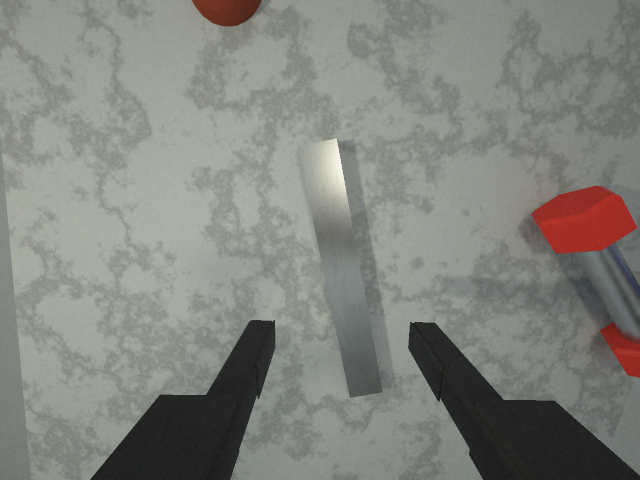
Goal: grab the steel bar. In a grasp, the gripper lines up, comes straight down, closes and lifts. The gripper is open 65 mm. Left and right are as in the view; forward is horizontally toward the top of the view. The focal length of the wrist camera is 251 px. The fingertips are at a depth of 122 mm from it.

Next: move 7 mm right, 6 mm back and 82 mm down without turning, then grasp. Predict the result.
The fingers miss it, and close on air.

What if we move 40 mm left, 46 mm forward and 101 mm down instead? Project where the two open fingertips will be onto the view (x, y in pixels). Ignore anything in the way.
(249, 220) and (325, 221)

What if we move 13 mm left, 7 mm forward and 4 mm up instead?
(245, 324) and (384, 326)

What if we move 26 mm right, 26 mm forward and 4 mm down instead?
(329, 280) and (463, 282)

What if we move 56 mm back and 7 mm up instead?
(276, 445) and (407, 447)
